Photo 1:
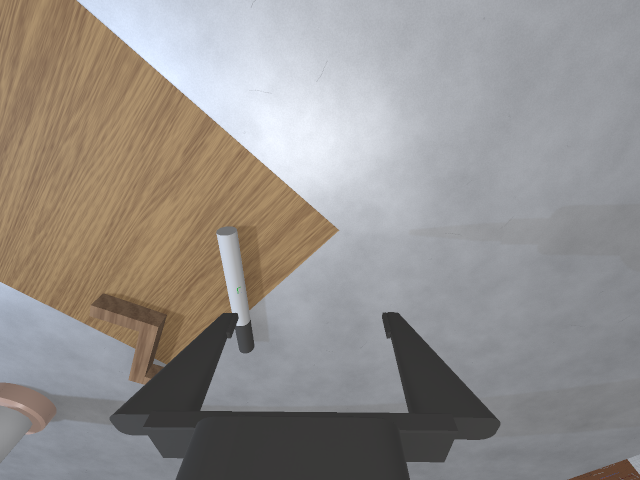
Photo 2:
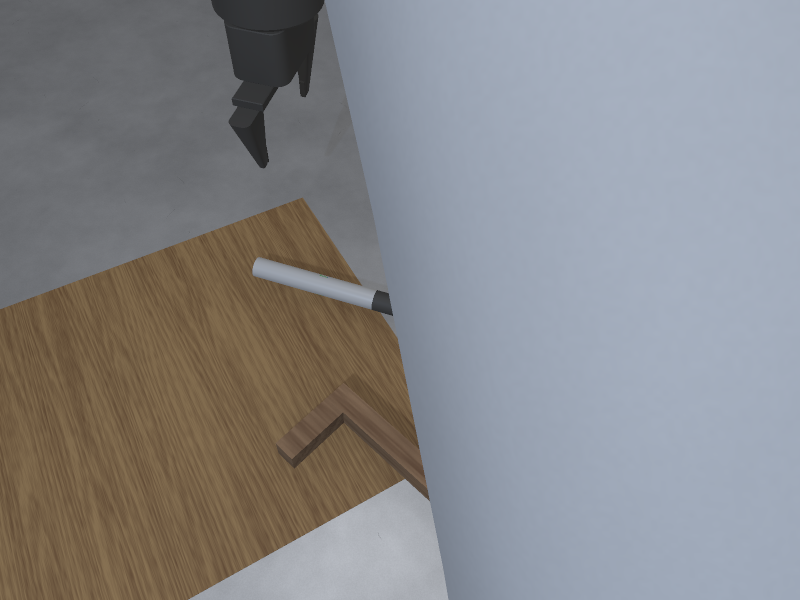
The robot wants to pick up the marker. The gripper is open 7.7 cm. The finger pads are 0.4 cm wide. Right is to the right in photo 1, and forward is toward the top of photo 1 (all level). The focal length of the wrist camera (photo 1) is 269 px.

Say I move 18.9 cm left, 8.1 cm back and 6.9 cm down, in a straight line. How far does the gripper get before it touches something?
All the way

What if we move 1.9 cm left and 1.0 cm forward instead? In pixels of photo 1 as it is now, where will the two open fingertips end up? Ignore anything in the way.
[198, 299] and [346, 299]

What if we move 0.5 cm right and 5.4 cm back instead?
[258, 377] and [379, 377]

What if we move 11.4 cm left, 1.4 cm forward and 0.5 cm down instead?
[27, 285] and [166, 284]

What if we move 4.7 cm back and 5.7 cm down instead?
[267, 305] and [362, 304]
